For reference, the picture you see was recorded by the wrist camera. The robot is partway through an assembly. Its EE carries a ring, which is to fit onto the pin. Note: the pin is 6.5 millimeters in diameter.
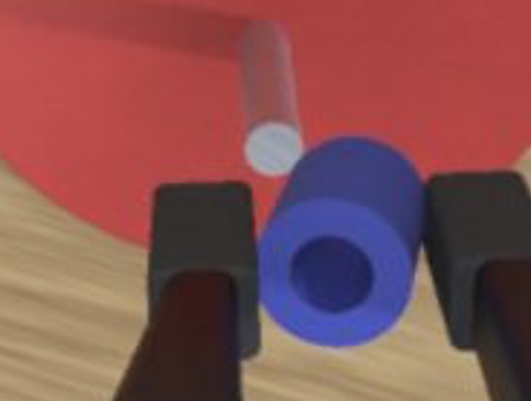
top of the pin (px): (274, 149)
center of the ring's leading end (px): (355, 203)
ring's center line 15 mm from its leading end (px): (335, 262)
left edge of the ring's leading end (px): (284, 209)
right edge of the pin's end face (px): (302, 145)
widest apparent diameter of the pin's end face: 57 px
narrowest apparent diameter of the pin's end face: 52 px
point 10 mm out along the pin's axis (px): (278, 187)
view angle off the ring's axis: 22 deg
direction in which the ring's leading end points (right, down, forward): [0.21, -0.36, 0.91]

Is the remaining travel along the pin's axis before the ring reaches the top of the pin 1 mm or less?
no
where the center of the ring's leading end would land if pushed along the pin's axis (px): (338, 118)
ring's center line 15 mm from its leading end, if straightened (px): (370, 277)

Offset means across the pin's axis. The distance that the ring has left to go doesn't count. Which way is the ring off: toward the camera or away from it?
Toward the camera, 2.6 mm.

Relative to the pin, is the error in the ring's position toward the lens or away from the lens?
Toward the lens

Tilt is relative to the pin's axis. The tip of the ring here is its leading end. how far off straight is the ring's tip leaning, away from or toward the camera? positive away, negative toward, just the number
+7°

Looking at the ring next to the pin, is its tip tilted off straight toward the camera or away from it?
Its tip is tilted off away from the camera.

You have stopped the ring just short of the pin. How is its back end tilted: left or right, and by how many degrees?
Left, 11°

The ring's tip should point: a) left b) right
a
